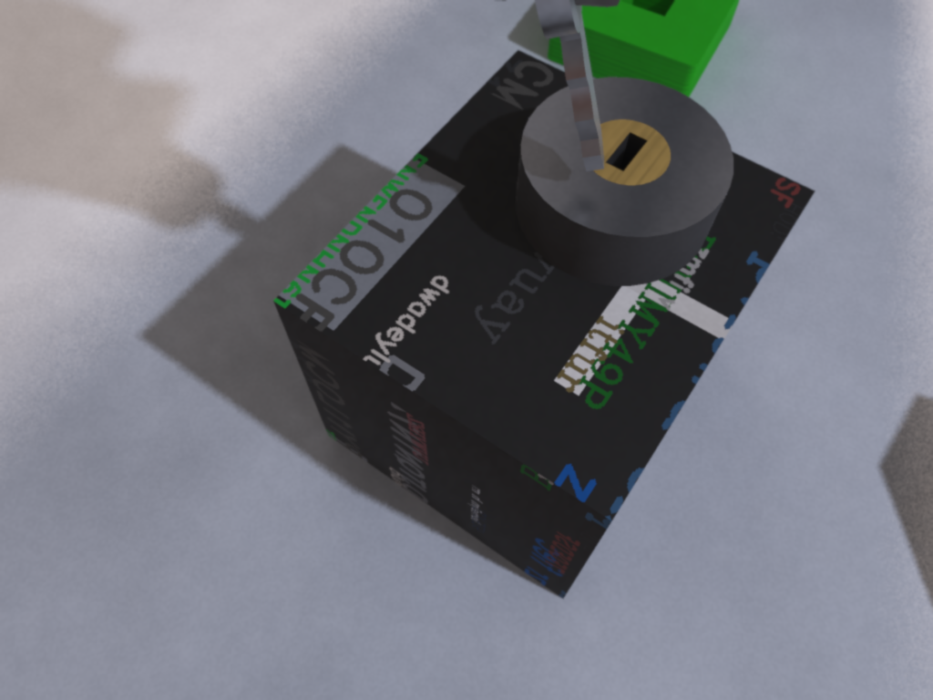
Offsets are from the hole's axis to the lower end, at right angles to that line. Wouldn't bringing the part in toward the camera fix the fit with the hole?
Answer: No

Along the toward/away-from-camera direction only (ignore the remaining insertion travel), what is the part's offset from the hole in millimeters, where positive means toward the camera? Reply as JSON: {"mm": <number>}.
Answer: {"mm": 8.1}

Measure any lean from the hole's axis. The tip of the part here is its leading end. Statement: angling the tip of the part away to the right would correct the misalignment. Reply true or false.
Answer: false

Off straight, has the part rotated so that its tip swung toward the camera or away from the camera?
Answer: Toward the camera

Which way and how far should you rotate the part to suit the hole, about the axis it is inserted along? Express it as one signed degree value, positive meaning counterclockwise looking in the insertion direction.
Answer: -29°

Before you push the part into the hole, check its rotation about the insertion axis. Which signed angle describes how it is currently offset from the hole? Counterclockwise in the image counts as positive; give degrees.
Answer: +29°

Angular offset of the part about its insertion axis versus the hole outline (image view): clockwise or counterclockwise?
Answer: counterclockwise

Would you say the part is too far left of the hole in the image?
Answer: Yes
